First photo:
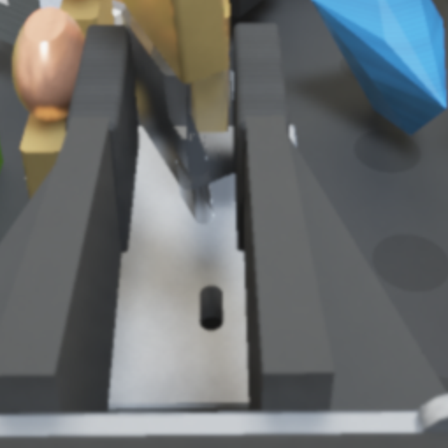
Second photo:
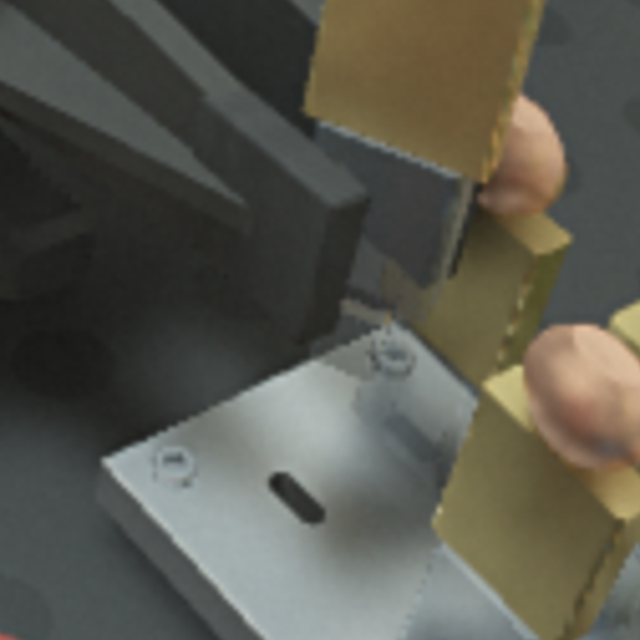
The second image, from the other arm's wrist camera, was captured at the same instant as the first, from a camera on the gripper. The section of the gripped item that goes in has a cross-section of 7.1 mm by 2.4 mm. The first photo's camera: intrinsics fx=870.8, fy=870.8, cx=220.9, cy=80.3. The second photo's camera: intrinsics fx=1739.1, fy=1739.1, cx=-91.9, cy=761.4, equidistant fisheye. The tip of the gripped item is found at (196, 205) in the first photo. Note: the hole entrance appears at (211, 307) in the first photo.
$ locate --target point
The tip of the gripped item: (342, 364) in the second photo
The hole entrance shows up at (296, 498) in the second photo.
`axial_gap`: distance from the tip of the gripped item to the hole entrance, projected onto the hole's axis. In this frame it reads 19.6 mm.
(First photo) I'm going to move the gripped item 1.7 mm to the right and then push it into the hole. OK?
No. Swing the gripped item's back end 4° to the right and 4° further from the camera, pivoting on its leading end. Turn it 25° clockwise, as seen from its back end. Then make that move, and push it straight in.
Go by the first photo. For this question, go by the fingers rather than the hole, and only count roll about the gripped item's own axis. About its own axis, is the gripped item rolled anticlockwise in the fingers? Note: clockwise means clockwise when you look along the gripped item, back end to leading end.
yes
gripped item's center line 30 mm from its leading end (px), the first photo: (169, 9)
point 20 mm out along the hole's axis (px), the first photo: (209, 202)
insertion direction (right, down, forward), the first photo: [0.00, 0.81, 0.58]
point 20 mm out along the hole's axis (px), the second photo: (332, 368)
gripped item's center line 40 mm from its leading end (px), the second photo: (431, 12)
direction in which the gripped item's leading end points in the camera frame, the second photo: [-0.03, 0.60, 0.80]
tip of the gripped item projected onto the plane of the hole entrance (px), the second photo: (307, 490)
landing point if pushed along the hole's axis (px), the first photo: (199, 308)
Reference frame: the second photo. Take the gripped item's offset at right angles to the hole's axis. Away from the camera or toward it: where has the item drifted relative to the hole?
Away from it
